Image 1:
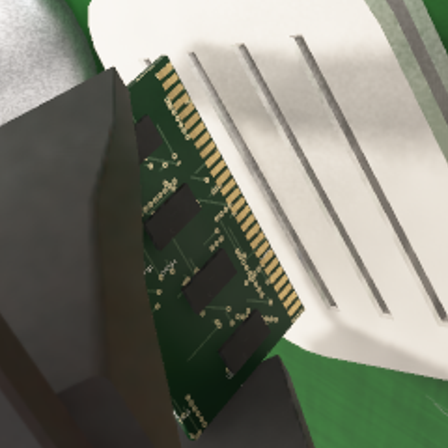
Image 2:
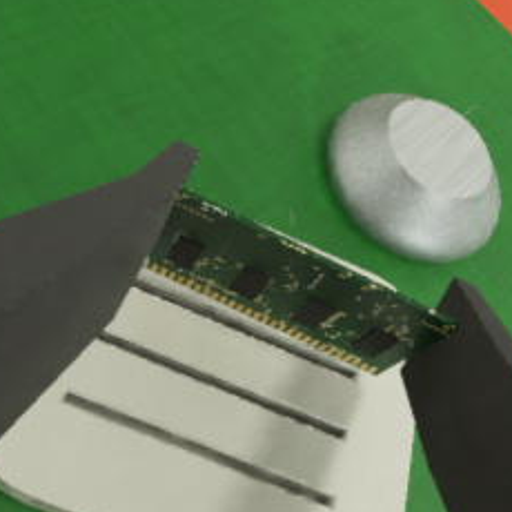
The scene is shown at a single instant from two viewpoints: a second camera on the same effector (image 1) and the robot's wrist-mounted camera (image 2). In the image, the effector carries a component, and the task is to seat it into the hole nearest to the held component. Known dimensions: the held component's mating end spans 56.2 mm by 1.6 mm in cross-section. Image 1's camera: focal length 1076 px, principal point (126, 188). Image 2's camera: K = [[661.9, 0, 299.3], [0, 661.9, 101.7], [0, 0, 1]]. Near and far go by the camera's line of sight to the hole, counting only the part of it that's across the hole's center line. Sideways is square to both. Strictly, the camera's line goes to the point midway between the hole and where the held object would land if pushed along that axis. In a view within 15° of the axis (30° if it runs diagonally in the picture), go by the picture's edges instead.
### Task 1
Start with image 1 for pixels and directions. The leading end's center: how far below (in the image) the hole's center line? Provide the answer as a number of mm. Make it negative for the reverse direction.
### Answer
-3

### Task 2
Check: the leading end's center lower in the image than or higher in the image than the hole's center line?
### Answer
higher

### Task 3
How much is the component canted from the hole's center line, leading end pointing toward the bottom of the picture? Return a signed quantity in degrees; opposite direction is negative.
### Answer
-1

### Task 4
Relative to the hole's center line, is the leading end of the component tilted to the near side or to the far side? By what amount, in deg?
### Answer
2° to the far side

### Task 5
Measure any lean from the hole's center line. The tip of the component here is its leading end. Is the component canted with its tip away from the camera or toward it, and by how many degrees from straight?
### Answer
Tip away from the camera, 2°

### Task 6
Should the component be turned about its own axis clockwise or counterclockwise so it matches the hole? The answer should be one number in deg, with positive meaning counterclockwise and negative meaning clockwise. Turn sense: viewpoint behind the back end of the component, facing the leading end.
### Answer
2

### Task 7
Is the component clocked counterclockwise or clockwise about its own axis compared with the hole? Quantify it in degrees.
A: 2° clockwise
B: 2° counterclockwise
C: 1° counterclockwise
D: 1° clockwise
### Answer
A
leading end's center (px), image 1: (237, 188)
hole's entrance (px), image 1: (264, 188)
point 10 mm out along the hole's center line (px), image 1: (230, 223)
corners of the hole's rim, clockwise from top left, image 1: (186, 57), (194, 56), (335, 307), (328, 306)
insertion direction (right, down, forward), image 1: [0.66, -0.61, 0.44]
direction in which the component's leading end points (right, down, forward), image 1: [0.63, -0.61, 0.48]
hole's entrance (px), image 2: (242, 326)
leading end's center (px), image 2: (262, 319)
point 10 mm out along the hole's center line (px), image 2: (256, 310)
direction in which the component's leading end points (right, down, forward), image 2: [-0.36, 0.56, 0.75]
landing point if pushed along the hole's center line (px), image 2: (256, 326)
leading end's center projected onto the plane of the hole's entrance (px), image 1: (251, 174)

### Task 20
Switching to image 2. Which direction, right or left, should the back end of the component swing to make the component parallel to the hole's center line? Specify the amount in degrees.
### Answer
1° right
